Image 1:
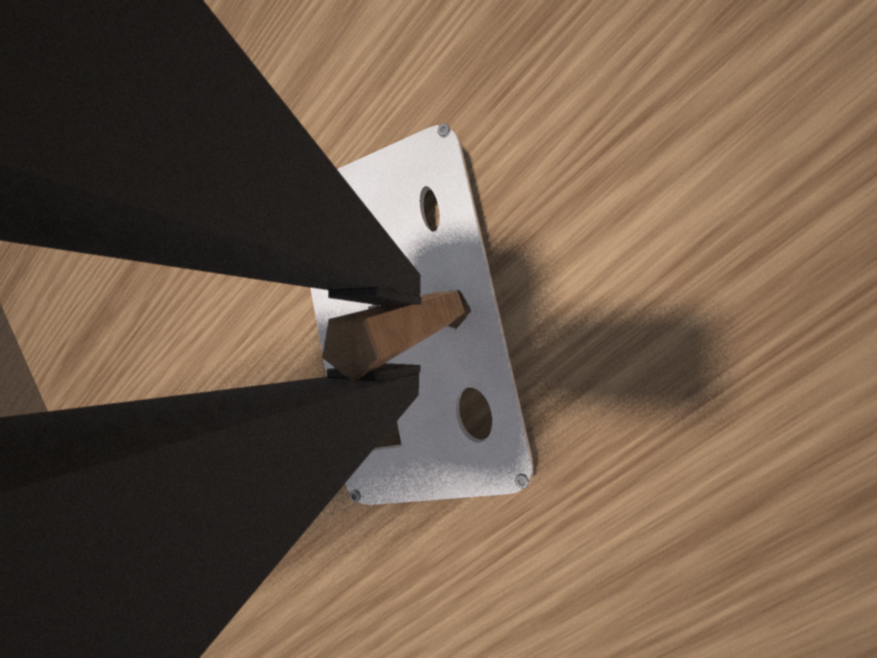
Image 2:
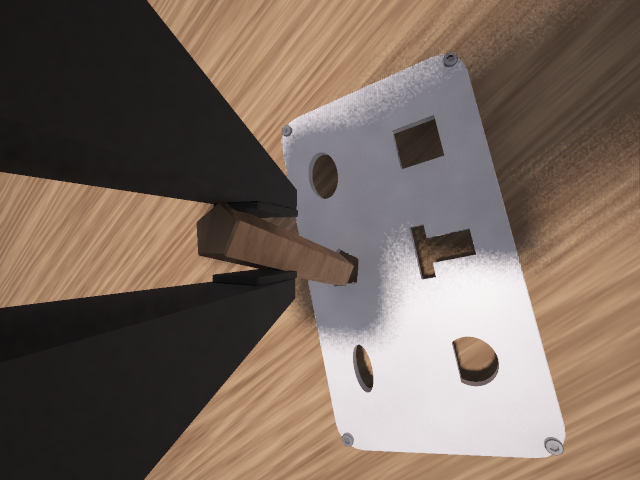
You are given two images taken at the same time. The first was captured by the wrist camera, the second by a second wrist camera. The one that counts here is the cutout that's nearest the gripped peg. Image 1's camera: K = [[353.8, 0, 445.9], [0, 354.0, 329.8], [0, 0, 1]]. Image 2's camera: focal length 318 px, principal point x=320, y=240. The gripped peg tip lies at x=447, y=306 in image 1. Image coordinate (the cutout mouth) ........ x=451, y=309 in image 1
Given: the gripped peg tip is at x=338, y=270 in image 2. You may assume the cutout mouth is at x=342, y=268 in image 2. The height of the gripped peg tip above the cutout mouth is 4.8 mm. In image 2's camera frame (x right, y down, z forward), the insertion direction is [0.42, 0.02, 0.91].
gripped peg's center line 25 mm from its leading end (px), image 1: x=429, y=314
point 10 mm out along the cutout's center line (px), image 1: x=443, y=307
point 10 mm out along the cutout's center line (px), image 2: x=334, y=269
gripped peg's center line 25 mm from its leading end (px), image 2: x=315, y=263
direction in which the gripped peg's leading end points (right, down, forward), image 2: [0.45, 0.22, 0.86]
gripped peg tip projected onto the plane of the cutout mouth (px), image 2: x=342, y=270
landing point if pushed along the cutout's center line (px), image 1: x=451, y=307
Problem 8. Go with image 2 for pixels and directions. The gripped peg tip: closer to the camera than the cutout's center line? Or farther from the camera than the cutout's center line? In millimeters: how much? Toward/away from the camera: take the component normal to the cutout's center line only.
0.2 mm farther
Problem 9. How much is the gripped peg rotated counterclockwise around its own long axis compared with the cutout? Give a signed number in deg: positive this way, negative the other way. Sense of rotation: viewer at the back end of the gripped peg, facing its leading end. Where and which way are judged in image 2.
-13
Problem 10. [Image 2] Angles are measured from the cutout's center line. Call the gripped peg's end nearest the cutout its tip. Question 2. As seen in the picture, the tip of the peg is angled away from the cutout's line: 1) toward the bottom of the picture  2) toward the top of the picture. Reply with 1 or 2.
1
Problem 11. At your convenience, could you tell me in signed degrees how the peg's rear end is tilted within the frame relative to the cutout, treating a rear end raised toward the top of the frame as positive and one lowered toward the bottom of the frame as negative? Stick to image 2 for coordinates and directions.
+12°
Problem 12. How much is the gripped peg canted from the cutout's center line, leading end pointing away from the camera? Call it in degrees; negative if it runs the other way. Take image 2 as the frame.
0
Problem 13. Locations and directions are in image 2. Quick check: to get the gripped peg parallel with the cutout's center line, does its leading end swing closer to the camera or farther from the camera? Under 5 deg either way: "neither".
neither
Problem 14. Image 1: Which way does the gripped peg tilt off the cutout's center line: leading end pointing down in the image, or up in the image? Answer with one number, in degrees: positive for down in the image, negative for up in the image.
-10
